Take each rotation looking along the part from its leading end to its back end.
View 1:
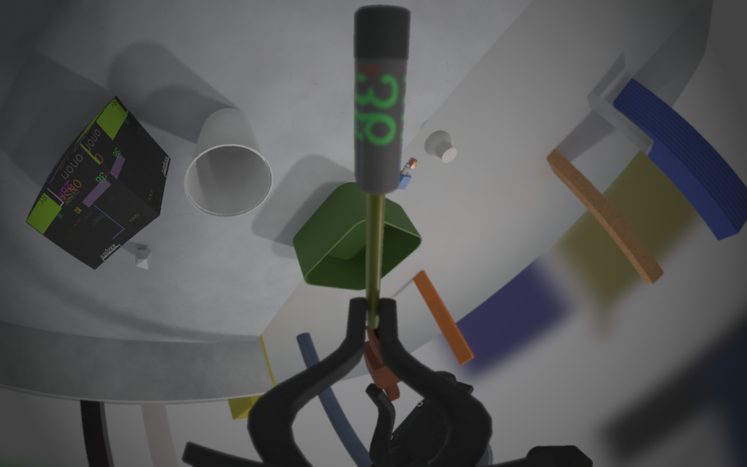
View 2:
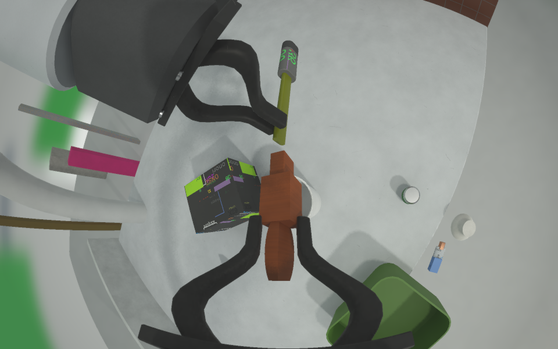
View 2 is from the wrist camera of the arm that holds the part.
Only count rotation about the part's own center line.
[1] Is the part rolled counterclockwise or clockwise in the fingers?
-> Clockwise
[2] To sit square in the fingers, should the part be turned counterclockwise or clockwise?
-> Counterclockwise
